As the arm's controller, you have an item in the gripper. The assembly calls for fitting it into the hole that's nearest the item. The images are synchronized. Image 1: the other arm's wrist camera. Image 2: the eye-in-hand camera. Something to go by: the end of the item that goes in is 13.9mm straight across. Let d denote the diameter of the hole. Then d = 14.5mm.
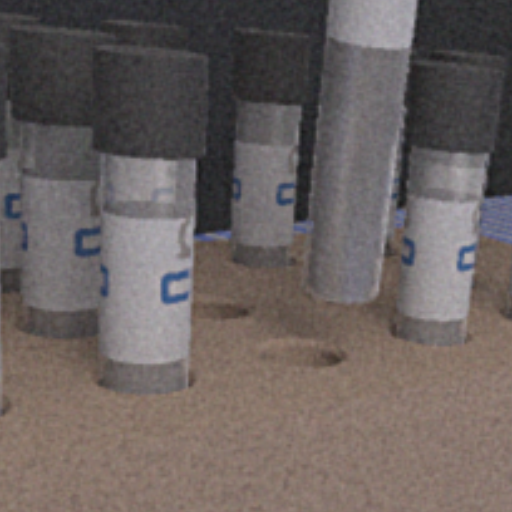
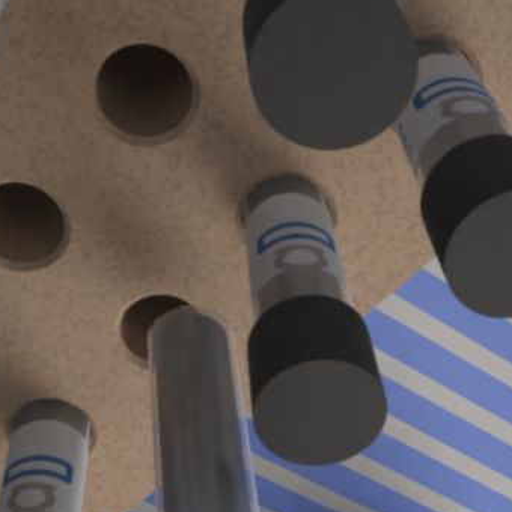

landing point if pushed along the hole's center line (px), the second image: [190, 301]
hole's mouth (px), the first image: [301, 352]
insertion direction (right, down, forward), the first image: [-0.10, 0.94, 0.31]

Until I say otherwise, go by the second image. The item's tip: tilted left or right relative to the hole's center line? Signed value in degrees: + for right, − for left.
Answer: -3

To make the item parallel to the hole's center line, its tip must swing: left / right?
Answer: right
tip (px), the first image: [339, 292]

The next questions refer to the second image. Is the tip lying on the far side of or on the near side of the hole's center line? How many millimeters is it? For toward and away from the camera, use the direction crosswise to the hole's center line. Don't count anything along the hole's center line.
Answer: near side, 7 mm
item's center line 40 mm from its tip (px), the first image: [365, 71]
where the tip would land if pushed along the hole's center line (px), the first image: [335, 345]

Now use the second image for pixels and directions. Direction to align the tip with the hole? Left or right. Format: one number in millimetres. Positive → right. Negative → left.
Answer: -5

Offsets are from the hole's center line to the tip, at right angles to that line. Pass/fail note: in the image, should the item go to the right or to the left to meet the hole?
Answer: To the left

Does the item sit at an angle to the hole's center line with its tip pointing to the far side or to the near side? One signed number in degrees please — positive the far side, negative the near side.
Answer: -7

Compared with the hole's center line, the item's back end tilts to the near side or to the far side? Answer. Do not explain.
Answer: far side
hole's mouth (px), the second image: [161, 333]
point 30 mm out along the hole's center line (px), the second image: [158, 445]
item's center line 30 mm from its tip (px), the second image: [203, 474]
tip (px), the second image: [190, 335]
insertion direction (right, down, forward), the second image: [-0.08, -0.59, 0.81]
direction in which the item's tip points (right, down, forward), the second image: [-0.13, -0.67, 0.73]
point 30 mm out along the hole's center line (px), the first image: [312, 185]

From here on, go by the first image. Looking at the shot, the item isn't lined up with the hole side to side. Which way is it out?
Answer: Right

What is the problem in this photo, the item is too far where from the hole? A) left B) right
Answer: B
